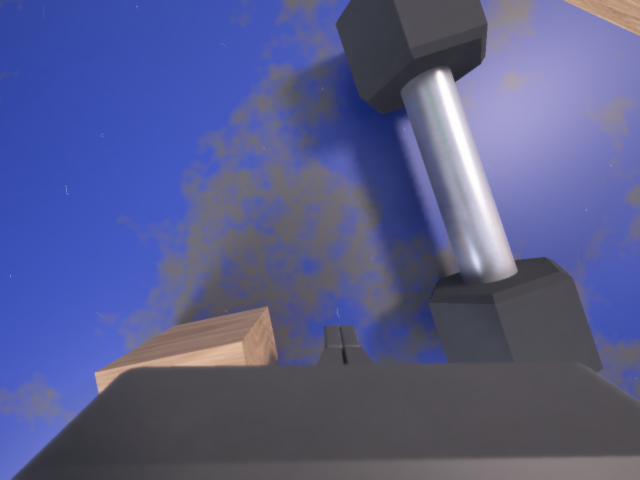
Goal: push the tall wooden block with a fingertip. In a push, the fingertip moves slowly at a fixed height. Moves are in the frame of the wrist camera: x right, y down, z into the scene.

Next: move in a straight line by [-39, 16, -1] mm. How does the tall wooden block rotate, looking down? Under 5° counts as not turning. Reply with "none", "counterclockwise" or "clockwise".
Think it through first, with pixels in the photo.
The push goes from [339, 347] to [246, 386].
In the photo, it goes mostly left.
The center of mass is at [206, 363]. Projected to the push's height, it's at [193, 377].
The push's line passes below the center of mass.
Pushing left, below the center of mass, turns it clockwise.
Answer: clockwise

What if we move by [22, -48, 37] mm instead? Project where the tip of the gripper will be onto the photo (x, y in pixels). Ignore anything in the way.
[374, 235]

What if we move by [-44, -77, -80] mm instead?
[82, 32]

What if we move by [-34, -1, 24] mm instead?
[269, 327]

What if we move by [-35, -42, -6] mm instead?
[252, 248]

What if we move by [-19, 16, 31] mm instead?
[300, 355]
